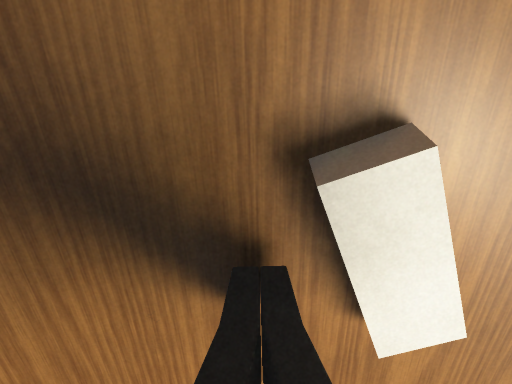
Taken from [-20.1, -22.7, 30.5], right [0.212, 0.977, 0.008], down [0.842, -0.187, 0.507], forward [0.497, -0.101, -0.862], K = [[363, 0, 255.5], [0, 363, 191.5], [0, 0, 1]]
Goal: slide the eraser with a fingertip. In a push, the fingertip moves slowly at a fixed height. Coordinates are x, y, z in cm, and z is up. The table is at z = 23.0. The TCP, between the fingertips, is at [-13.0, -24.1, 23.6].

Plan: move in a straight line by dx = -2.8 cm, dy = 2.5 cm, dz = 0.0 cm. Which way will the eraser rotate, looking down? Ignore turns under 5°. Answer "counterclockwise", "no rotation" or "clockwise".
clockwise
